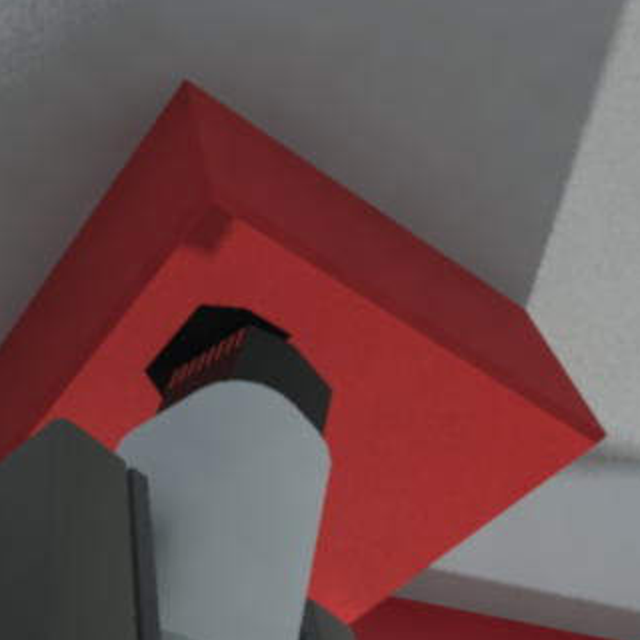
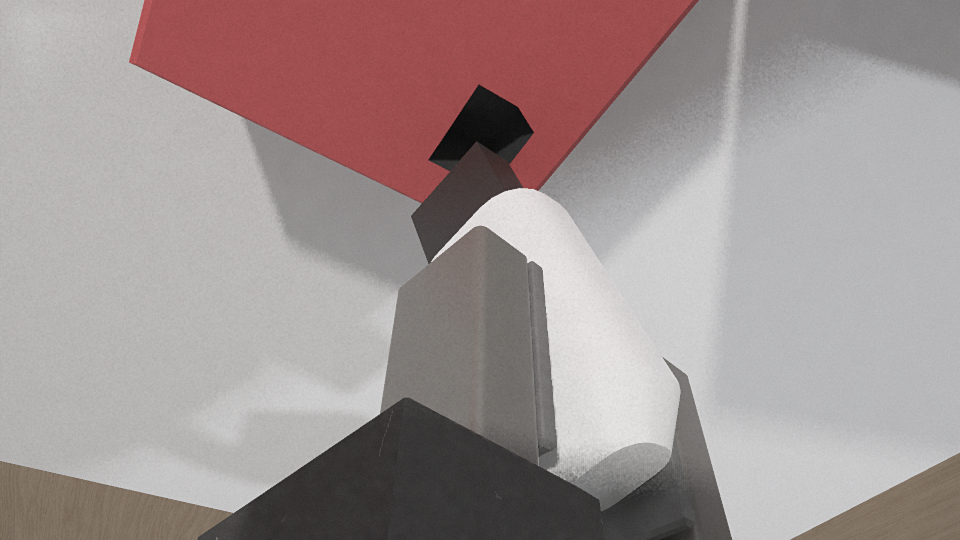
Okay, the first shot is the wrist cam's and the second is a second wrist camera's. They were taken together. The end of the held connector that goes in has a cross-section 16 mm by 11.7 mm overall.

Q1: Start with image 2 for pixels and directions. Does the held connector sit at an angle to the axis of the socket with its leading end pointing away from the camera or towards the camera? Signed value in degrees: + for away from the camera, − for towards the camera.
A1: 0

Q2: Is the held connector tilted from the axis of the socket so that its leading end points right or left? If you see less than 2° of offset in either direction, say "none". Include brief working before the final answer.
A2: Leading end at [469, 194]
50 mm back along its center line: [604, 468]
If it were straight, that would be at [456, 486]
The difference has a component of 148.6 px right
At about 9.55 px/mm, that's 148.6 / 9.55 = 15.6 mm
Its rear end leans asin(15.6 / 50) = 18° that way, so its leading end points left
Final answer: left

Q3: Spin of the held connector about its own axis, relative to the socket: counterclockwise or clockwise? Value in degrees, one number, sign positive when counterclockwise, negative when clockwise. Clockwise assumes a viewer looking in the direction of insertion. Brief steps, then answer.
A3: Across its leading end, its midline runs from [437, 229] to [502, 158]
Matched to the socket, that would run from [445, 232] to [495, 154]
So it's rolled about 12° clockwise
Final answer: -12

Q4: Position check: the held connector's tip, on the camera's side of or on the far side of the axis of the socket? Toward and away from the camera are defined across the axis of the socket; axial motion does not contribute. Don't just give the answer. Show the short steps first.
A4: Image 2: leading end at [469, 194], socket at [484, 141]
Image 1: leading end at [243, 384], socket at [210, 360]
Let g be the gap along the axis, d the offset away from image 2's camera, and s the offset to the right in image 2
s ≈ -2.1 mm
In image 2 it looks 8.4 mm out along the axis: 0.53 g + 0.85 d + 0.02 s = 8.4
In image 1 it looks 3.4 mm out along the axis: 0.6 g - 0.77 d - 0.23 s = 3.4
Solving: g = 9.8 mm, d = 3.8 mm
Final answer: far side

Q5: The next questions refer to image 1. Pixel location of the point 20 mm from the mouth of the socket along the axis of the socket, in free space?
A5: [230, 468]

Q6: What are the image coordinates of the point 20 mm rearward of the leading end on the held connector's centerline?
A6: [205, 499]

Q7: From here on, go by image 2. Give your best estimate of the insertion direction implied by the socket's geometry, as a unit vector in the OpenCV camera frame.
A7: [0.01, -0.69, 0.73]

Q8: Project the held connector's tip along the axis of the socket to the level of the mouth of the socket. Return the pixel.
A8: [470, 160]

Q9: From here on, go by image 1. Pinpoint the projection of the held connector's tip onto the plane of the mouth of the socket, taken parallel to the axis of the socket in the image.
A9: [232, 335]

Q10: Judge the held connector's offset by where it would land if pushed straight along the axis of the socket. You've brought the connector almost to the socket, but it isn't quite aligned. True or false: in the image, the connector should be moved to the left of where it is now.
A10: True

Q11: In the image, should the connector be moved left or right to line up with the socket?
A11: Left
